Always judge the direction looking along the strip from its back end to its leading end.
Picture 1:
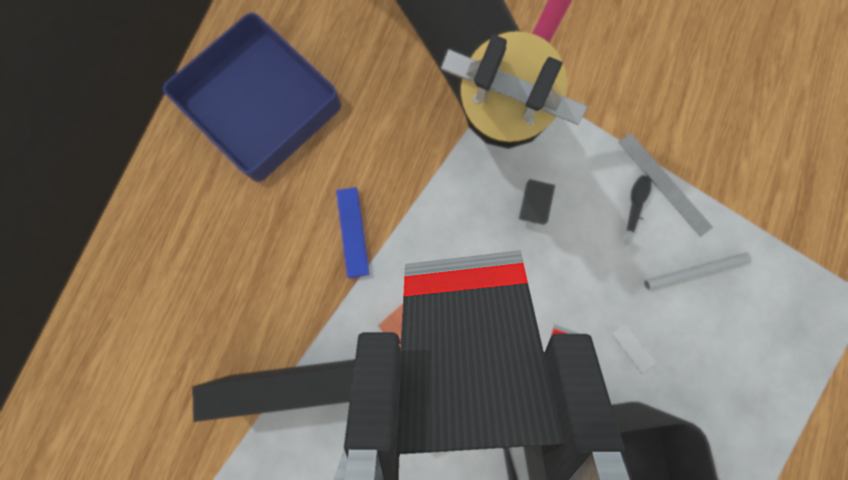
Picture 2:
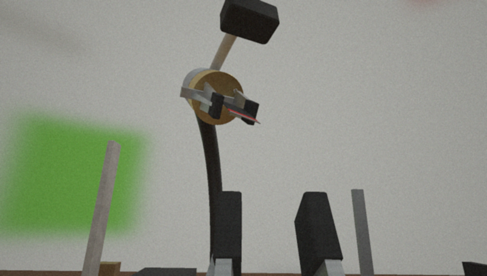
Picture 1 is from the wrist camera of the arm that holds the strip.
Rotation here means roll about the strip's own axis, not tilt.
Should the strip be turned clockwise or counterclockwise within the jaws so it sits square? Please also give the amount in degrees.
Clockwise, 9.9 deg
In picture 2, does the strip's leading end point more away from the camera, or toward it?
Toward
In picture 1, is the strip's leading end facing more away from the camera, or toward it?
Away
